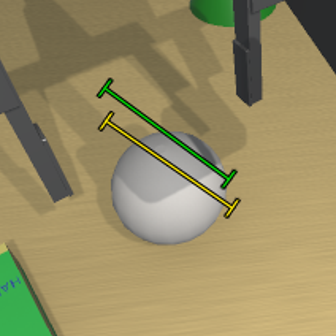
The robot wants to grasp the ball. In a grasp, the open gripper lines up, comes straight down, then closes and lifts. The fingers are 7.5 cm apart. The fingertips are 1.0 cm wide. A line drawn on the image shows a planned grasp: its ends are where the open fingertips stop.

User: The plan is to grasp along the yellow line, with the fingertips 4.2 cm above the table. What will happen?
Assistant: It slips out of the fingers as they lift.
